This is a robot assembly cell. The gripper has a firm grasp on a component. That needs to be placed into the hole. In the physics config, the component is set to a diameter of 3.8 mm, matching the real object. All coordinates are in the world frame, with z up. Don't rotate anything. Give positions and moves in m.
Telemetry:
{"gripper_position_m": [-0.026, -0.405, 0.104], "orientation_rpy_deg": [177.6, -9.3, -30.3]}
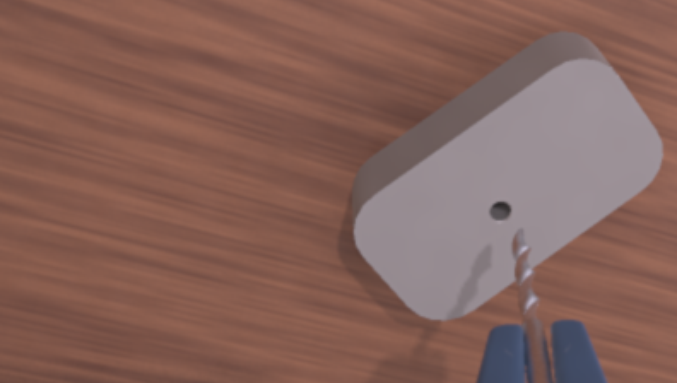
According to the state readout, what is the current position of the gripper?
[-0.026, -0.405, 0.104]
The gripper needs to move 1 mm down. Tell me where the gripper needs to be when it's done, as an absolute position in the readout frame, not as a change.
[-0.026, -0.405, 0.103]
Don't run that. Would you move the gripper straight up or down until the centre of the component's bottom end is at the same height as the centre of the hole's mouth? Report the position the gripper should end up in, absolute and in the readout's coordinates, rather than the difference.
[-0.026, -0.405, 0.086]
